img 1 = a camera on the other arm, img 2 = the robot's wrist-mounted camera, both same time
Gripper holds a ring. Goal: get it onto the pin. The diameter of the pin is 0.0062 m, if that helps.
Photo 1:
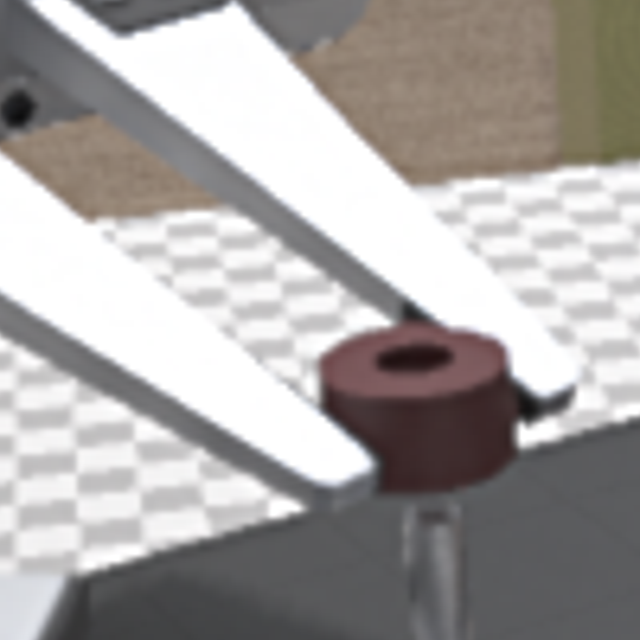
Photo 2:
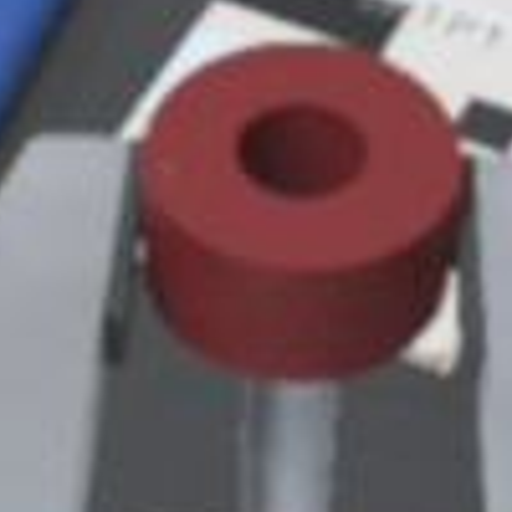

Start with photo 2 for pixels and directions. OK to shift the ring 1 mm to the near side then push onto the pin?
Not yet. That move goes the wrong way. Move the ring 1 mm to the far side. Then guide it straight on.
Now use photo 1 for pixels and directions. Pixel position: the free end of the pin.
(432, 504)
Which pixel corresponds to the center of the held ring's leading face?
(422, 456)
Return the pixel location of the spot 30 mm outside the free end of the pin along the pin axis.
(407, 232)
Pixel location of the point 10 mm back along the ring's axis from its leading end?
(414, 366)
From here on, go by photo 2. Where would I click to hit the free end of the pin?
(294, 310)
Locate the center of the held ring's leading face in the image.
(296, 266)
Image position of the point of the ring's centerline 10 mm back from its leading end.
(301, 159)
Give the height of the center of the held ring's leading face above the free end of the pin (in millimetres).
5 mm
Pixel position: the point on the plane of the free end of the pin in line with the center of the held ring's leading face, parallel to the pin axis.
(294, 320)
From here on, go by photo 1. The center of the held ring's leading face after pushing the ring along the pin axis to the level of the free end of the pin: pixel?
(426, 502)
